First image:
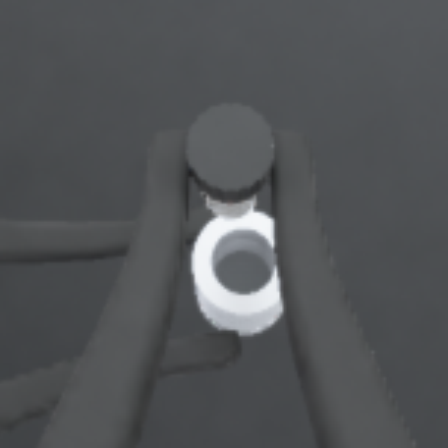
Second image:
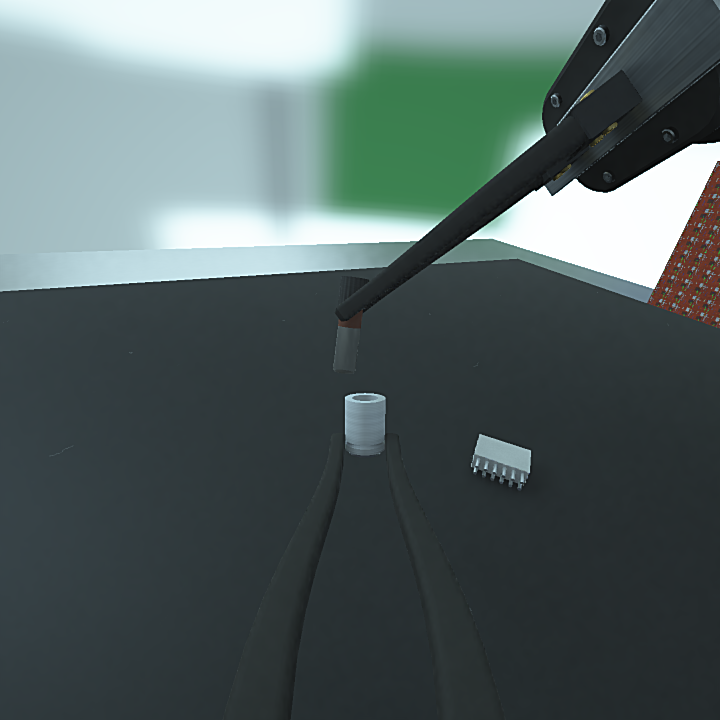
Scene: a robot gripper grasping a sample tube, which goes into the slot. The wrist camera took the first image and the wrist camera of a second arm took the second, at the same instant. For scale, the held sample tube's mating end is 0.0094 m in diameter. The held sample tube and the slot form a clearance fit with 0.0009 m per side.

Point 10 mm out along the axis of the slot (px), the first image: (244, 247)
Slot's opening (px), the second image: (365, 397)
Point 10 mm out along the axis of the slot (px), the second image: (365, 374)
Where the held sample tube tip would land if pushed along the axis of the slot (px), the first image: (230, 209)

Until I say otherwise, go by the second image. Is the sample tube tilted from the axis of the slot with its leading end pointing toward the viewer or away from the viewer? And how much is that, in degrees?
Away, 1°

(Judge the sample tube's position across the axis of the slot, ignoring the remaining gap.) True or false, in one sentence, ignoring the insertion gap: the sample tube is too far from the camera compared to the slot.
False, it is not too far from the camera.

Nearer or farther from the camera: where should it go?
farther
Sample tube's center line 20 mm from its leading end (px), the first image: (230, 170)
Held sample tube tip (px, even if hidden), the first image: (230, 191)
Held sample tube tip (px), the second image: (343, 371)

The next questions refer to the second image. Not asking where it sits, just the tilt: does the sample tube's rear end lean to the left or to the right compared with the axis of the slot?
Right
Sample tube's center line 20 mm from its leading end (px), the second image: (349, 324)
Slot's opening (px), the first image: (243, 260)
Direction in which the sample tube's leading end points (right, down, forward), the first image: [0.01, 0.37, 0.93]
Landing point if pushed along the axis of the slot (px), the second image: (344, 398)

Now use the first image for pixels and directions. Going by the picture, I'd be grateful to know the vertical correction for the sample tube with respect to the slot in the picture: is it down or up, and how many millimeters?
Down, 8.8 mm

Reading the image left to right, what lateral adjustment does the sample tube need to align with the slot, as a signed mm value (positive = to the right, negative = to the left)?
+2.2 mm

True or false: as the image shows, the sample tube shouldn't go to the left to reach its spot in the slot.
True
